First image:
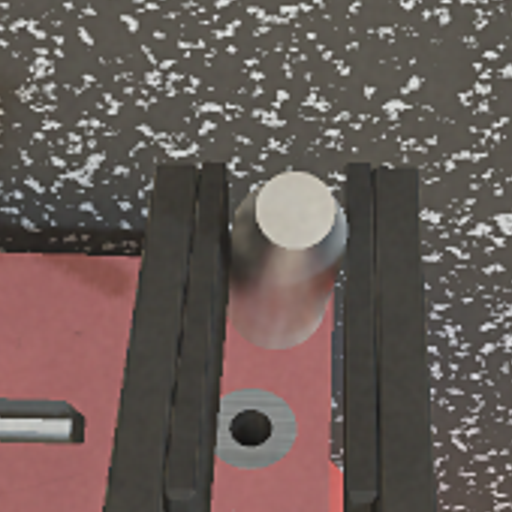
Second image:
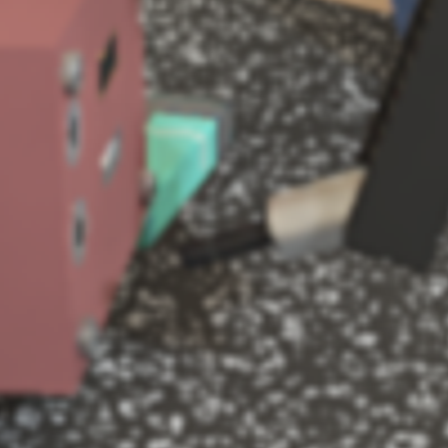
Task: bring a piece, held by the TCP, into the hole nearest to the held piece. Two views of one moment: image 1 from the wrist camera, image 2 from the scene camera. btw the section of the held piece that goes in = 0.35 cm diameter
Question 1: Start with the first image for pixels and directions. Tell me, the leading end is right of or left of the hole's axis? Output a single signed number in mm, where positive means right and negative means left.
2

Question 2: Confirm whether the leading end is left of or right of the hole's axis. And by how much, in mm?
right, 2 mm

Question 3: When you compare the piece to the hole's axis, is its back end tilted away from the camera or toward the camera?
toward

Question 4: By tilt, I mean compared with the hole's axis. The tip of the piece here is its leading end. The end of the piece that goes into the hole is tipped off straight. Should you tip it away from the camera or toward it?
toward

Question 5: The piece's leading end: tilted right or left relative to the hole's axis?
left

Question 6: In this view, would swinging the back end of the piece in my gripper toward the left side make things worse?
No

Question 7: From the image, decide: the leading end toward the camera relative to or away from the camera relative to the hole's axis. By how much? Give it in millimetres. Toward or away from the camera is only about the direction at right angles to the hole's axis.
away, 2 mm

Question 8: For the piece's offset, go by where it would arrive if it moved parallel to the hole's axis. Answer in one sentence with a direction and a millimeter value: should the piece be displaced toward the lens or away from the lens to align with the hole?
It should be displaced 2 mm toward the lens.
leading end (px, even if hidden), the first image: (268, 330)
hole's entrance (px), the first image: (250, 428)
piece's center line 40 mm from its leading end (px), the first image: (292, 225)
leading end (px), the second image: (182, 258)
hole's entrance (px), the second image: (79, 231)
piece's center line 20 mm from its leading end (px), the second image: (325, 214)
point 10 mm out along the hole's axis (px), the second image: (155, 234)
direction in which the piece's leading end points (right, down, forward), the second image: [-0.92, 0.29, 0.28]
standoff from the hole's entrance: 14 mm
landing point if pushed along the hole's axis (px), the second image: (77, 253)
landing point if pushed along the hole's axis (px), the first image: (266, 407)
